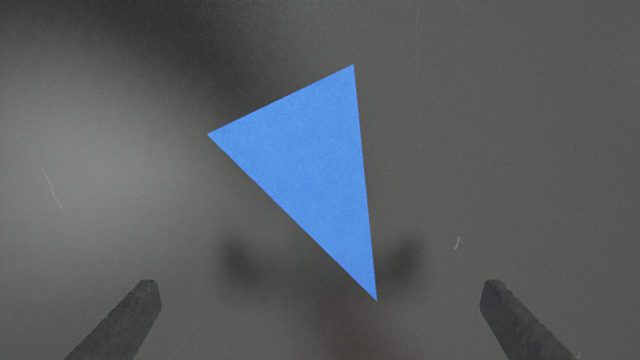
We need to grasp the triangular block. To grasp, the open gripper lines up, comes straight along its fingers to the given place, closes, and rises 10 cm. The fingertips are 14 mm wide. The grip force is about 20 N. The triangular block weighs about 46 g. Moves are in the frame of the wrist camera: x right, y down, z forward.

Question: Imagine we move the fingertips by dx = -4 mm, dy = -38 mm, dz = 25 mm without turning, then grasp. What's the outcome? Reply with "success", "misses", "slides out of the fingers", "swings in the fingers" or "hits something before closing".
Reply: slides out of the fingers
